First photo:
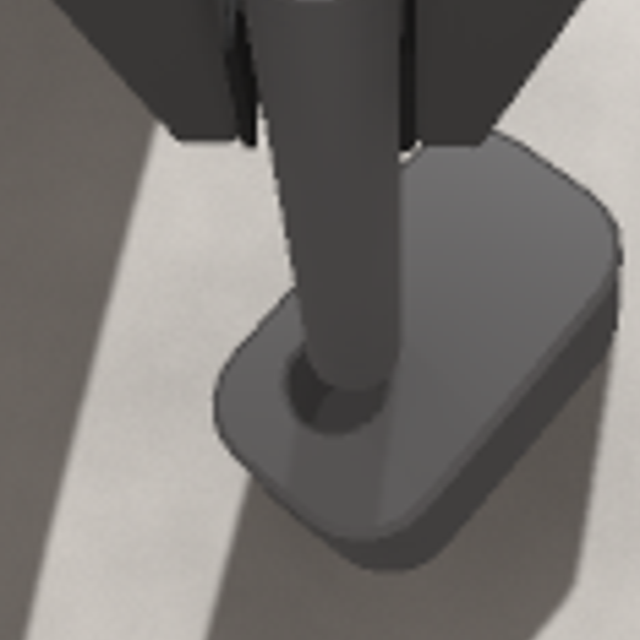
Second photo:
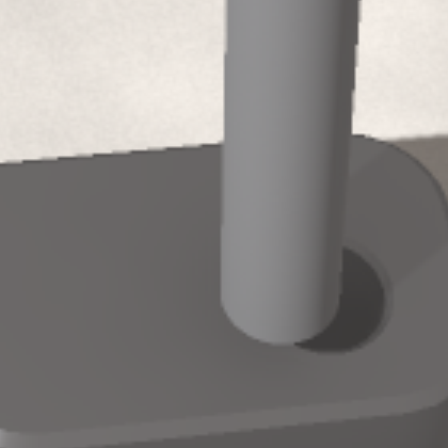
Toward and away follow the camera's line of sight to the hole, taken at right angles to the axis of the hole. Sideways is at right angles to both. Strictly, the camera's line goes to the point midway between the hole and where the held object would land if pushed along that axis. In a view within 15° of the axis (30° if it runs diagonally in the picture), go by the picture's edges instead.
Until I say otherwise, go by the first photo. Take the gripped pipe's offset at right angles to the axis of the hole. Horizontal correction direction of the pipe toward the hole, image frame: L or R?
L
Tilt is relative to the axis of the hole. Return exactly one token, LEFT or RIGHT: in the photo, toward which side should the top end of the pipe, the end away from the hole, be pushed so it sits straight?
LEFT
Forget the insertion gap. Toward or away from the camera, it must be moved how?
Toward the camera
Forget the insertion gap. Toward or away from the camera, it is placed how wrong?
Too far away from the camera
